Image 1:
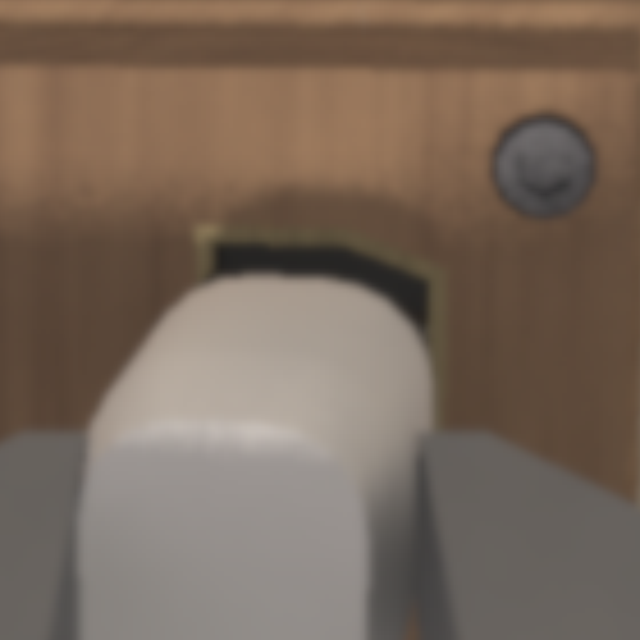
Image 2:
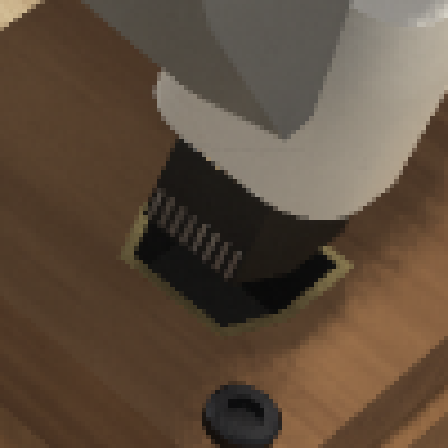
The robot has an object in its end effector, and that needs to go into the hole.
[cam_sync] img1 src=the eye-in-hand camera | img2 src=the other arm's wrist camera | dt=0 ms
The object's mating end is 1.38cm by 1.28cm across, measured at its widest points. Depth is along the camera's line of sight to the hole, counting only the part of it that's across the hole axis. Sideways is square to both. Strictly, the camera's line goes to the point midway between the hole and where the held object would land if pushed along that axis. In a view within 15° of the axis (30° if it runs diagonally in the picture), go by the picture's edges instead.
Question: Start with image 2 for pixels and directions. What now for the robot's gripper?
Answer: Swing the object's rear end 2° left and 6° towards the camera, pivoting on its tip. Move the object 1 mm right. Then push it straight in.

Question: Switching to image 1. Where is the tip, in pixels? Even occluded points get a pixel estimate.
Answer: (317, 389)

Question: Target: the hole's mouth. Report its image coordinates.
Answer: (320, 357)

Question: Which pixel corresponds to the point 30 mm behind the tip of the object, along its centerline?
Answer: (227, 583)

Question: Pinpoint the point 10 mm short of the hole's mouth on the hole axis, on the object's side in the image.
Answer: (314, 409)

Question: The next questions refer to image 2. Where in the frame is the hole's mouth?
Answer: (225, 252)

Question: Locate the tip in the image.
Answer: (231, 218)

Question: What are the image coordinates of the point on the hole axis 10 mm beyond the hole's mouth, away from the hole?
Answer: (256, 181)

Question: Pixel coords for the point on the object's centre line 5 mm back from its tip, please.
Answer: (251, 179)

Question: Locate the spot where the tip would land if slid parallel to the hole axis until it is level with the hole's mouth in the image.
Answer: (219, 247)

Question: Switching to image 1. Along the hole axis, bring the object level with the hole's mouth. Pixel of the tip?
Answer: (319, 368)

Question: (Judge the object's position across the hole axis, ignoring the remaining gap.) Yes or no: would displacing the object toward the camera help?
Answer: Yes

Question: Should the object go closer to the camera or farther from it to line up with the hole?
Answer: Closer

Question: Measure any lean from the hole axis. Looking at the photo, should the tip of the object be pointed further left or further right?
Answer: It should be pointed further left.

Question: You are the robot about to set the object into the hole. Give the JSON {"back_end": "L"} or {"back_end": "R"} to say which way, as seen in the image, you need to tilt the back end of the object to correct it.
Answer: {"back_end": "R"}
